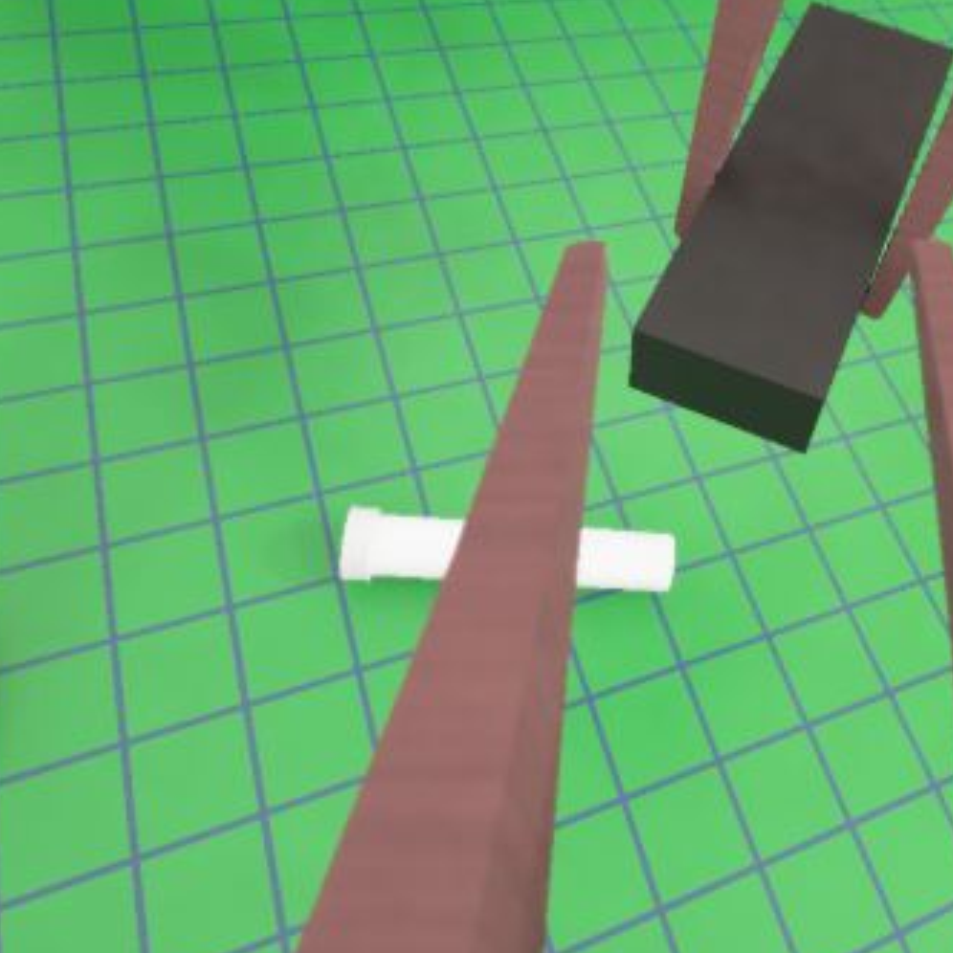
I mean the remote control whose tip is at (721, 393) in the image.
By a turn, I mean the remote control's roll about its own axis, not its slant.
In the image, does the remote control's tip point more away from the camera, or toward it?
Toward

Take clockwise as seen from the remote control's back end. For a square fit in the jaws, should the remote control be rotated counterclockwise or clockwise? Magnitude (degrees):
Counterclockwise, 4°

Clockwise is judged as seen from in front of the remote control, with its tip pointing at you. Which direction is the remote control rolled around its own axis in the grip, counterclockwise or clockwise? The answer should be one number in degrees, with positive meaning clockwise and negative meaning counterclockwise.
-4

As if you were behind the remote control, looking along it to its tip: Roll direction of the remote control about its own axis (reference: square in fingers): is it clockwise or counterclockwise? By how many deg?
Clockwise, 4°
